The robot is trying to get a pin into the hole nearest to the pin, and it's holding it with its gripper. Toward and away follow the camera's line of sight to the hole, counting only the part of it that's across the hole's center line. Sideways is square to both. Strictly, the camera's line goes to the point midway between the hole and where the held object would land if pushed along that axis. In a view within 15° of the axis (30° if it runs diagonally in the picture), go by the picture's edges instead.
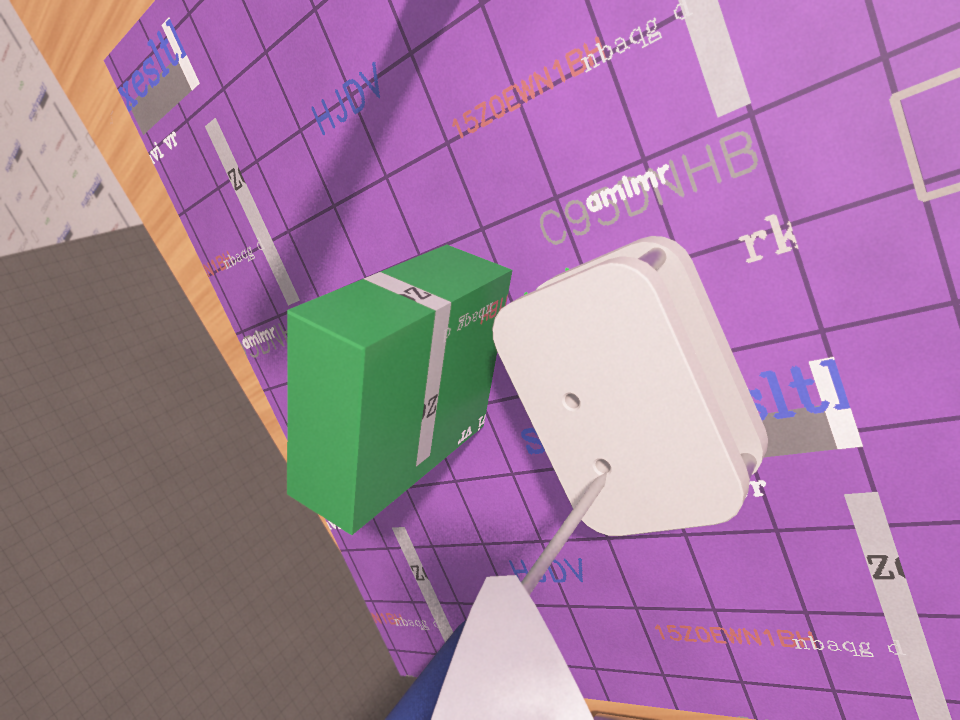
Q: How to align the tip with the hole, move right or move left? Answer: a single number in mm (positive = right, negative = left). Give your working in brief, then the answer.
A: Tip at [606, 473], hole at [602, 467]
Gap along the axis ≈ 2.1 mm
Pushed straight in, it lands at [609, 469]
Its miss has a component of 6.8 px right
Scale that way ≈ 3.84 px/mm
Offset = 6.8 / 3.84 = 1.8 mm
Answer: -1.8

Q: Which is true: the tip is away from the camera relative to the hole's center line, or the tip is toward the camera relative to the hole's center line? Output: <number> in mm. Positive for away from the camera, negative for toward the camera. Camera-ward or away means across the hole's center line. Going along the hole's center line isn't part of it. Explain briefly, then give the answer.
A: Tip at [606, 473], hole at [602, 467]
Gap along the axis ≈ 2.1 mm
Pushed straight in, it lands at [609, 469]
Its miss has a component of 3.0 px toward the camera
Scale that way ≈ 2.92 px/mm
Offset = 3.0 / 2.92 = 1.0 mm
Answer: -1.0

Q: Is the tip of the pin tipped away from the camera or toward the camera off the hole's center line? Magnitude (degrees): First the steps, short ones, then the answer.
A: Tip at [606, 473]
30 mm back along its center line: [558, 541]
If it were straight, that would be at [555, 536]
The difference has a component of 2.2 px away from the camera
At about 3.05 px/mm, that's 2.2 / 3.05 = 0.7 mm
Its rear end leans asin(0.7 / 30) = 1° that way, so its tip points toward the camera
Answer: 1 degree toward
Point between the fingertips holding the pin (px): [502, 598]
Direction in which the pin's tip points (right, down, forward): [0.51, -0.40, 0.76]
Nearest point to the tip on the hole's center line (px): [598, 471]
